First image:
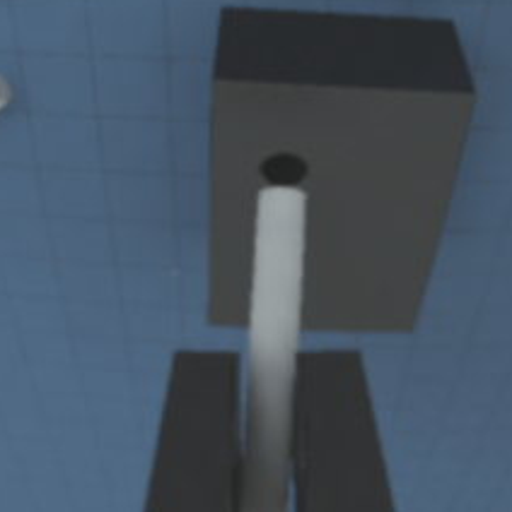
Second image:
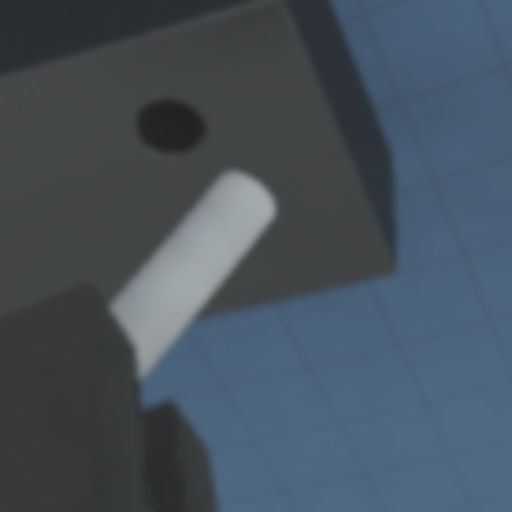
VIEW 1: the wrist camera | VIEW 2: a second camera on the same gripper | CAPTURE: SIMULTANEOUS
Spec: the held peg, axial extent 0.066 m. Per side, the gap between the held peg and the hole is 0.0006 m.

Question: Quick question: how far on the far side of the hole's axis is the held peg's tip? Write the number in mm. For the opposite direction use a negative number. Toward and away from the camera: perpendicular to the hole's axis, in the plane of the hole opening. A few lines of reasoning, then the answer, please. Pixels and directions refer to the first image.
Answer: The first image: tip at (282, 194), hole at (284, 172)
The second image: tip at (246, 197), hole at (169, 130)
Let g be the gap along the axis, d the offset away from the first image's camera, and s the offset to the right in the first image
s ≈ -0.3 mm
In the first image it looks 3.4 mm out along the axis: 0.66 g + 0.75 d = 3.4
In the second image it looks 9.3 mm across the axis (right is positive): -0.82 d + 0.57 s = 9.3
Solving: g = 18.3 mm, d = -11.6 mm
Final answer: -11.6

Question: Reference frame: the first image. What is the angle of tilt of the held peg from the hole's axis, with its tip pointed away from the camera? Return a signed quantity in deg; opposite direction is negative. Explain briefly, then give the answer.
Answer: If it were straight, the held peg would be seen about 43° from end-on
It's seen about 73° from end-on
Its back end leans 73 - 43 = 30° farther from the camera, so its tip points closer to the camera
Final answer: -30

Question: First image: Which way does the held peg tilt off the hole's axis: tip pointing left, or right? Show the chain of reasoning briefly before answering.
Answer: Tip at (282, 194)
30 mm back along its center line: (270, 392)
If it were straight, that would be at (280, 354)
The difference has a component of 10.0 px left
At about 7.52 px/mm, that's 10.0 / 7.52 = 1.3 mm
Its back end leans asin(1.3 / 30) = 2° that way, so its tip points right
Final answer: Right
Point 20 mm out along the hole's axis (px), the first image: (283, 255)
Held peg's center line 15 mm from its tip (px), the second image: (164, 296)
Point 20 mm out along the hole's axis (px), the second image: (147, 240)
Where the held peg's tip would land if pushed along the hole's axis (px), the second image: (257, 98)
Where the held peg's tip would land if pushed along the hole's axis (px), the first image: (282, 121)
